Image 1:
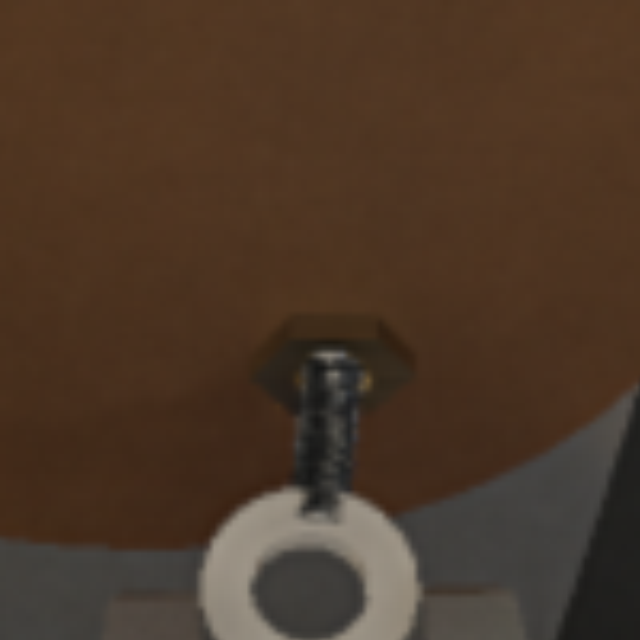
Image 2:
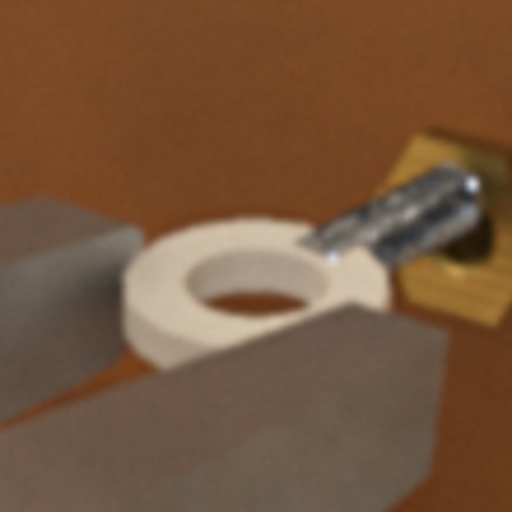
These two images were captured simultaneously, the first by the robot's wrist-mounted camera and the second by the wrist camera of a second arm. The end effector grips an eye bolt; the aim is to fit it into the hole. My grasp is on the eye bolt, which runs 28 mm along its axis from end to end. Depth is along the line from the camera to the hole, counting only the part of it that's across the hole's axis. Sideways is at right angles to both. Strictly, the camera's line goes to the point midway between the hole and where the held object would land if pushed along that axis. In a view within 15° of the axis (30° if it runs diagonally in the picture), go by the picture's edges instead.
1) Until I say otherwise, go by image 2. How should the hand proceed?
Swing the eye bolt's tail end 8 degrees toward the viewer, pivoting on its tip. Shift the eye bolt 2.0 mm toward the bottom of the picture and 1.6 mm away from the viewer. Then push it straight in.
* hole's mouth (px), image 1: (332,377)
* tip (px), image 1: (334,365)
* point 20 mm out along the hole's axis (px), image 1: (336,593)
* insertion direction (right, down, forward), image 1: [0.03, -0.71, 0.71]
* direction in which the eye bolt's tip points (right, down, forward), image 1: [0.14, -0.75, 0.64]
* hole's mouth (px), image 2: (456,230)
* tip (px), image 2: (455,196)
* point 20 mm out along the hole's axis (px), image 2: (286,326)
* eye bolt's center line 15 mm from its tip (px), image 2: (309,275)
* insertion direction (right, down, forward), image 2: [0.52, -0.19, 0.84]
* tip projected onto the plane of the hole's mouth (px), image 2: (459,194)
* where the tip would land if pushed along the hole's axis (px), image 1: (334,361)

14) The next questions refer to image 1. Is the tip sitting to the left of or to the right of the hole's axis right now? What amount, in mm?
0.2 mm right
